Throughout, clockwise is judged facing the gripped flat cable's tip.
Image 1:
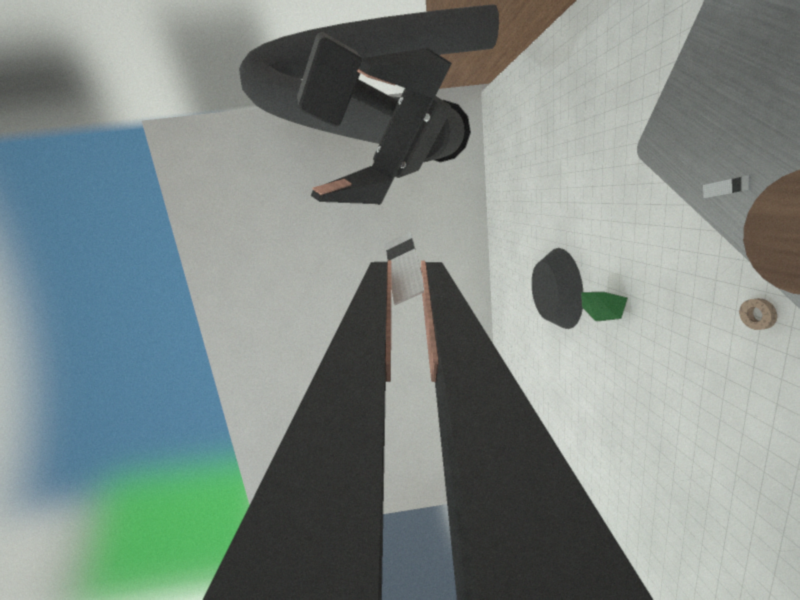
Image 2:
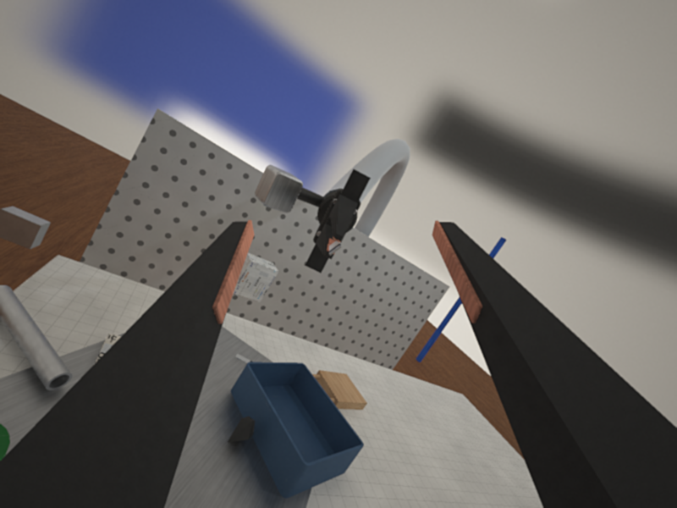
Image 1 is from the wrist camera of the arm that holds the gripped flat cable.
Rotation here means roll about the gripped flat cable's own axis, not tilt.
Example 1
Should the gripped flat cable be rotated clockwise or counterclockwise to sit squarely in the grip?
counterclockwise
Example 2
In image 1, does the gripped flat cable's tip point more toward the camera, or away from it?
away
